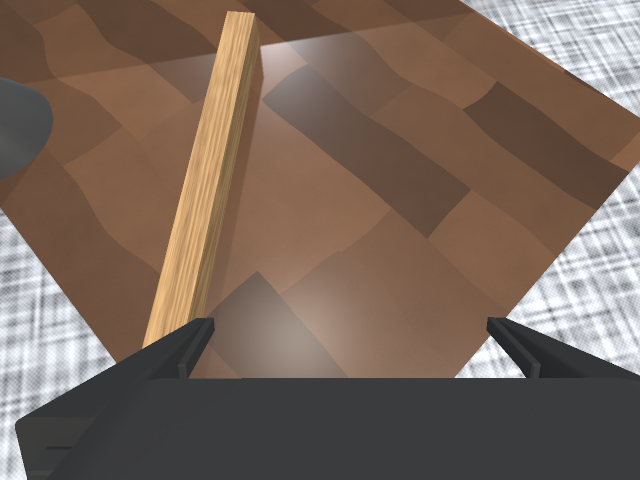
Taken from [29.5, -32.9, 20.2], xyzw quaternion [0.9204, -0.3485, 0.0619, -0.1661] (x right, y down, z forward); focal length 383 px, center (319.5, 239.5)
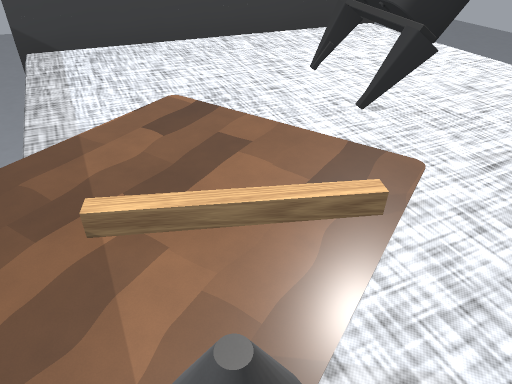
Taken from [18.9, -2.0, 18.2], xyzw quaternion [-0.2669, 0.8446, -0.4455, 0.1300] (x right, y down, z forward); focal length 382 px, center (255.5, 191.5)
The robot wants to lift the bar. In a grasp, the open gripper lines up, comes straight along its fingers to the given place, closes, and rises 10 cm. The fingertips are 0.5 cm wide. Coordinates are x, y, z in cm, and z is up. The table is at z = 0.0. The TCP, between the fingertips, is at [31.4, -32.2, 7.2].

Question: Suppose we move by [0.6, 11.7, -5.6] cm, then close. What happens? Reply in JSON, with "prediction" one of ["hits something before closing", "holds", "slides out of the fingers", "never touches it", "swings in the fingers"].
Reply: {"prediction": "holds"}
